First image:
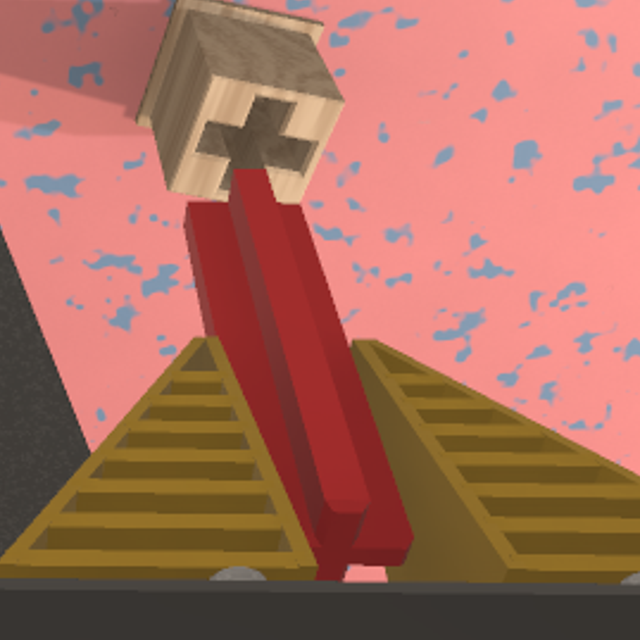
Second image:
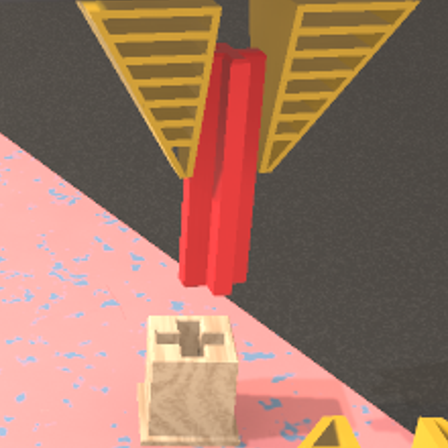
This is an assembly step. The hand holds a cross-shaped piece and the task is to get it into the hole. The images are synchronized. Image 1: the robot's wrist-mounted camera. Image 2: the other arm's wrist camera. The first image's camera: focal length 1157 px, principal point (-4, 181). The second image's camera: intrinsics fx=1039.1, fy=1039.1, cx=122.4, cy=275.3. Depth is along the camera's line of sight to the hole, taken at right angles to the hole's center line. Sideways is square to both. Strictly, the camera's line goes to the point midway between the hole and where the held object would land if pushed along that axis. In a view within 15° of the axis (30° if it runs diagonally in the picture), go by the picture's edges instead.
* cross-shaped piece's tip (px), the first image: (240, 211)
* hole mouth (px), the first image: (254, 148)
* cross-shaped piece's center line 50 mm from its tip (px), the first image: (313, 482)
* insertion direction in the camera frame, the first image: [-0.01, -0.55, 0.83]
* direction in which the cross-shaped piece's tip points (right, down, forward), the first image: [0.00, -0.59, 0.80]
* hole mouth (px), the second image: (192, 336)
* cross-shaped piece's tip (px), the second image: (211, 282)
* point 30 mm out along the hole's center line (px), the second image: (199, 234)
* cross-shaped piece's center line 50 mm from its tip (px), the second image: (226, 92)
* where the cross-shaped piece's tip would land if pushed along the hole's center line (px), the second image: (207, 331)
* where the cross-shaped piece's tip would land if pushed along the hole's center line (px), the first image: (223, 157)
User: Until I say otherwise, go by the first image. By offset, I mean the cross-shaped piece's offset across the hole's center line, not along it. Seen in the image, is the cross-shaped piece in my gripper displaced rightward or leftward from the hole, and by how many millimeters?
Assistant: Leftward, 5 mm
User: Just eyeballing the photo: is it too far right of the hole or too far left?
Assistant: It's too far left.
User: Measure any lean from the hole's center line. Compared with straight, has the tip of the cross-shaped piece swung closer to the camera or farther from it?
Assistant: closer
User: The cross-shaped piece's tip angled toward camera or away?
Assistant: toward
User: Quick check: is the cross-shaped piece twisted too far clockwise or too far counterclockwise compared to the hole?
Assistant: counterclockwise
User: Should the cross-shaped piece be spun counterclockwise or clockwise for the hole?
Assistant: Clockwise
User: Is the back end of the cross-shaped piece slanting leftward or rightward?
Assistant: It slants leftward.
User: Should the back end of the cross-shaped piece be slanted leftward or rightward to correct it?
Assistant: It should be slanted rightward.
